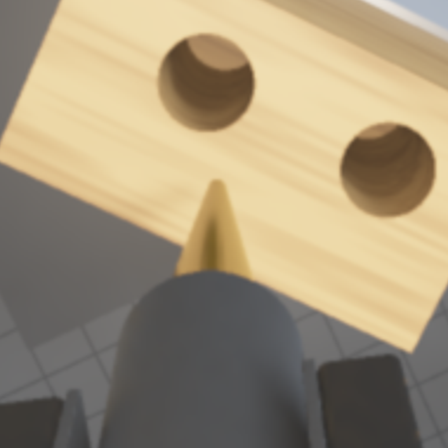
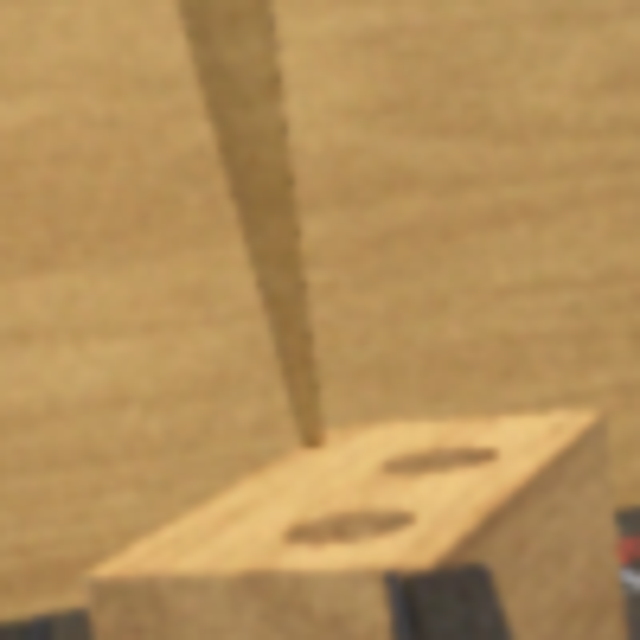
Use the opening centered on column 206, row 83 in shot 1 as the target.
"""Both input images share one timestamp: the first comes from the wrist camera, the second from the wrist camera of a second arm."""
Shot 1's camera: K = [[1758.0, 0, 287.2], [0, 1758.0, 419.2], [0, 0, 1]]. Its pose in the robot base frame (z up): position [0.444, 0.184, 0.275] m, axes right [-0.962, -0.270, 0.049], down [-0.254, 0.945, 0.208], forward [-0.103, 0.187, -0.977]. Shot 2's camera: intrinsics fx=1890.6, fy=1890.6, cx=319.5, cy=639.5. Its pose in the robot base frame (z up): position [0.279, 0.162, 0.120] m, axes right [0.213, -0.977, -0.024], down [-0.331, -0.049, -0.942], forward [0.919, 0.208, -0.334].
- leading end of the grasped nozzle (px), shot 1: (217, 187)
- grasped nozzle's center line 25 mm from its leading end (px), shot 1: (214, 251)
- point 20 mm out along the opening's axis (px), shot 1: (196, 110)
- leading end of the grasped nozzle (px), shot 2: (314, 444)
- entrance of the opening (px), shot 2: (439, 460)
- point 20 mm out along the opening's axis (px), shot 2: (411, 234)
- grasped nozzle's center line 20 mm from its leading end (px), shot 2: (268, 218)
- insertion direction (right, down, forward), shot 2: [0.14, 0.95, 0.29]
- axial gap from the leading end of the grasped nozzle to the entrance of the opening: 3.3 mm
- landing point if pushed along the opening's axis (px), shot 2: (319, 481)
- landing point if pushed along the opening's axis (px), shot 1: (218, 182)

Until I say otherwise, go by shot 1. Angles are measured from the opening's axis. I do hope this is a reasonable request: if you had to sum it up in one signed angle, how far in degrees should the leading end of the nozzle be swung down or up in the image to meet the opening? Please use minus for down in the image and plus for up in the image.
-3.3°

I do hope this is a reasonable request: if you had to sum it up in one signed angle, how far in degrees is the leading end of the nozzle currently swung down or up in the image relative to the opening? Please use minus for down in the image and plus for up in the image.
+3.3°

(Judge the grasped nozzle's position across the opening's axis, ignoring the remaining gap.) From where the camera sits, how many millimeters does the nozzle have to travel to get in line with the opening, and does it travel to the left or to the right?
1.2 mm, to the left

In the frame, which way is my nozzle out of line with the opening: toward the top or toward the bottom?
bottom

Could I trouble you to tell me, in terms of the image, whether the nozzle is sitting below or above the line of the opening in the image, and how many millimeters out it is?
Below, 11.0 mm

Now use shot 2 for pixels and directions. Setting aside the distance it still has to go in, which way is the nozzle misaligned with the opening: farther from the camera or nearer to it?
Nearer

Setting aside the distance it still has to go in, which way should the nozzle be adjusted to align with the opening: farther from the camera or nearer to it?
Farther

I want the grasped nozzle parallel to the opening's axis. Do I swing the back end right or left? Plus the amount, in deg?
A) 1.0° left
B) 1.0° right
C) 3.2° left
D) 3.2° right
D

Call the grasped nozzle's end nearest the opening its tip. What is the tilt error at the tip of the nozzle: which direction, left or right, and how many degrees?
Right, 3.2°

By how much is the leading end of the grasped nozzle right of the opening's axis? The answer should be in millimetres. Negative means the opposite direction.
-10.9

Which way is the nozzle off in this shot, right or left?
It's off to the left.
